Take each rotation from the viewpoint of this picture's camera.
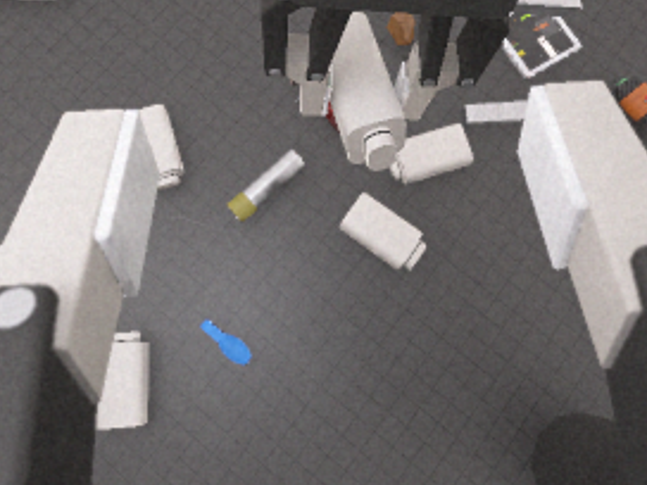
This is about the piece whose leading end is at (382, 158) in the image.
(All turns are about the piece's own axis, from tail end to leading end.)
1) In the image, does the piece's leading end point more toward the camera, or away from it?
Toward
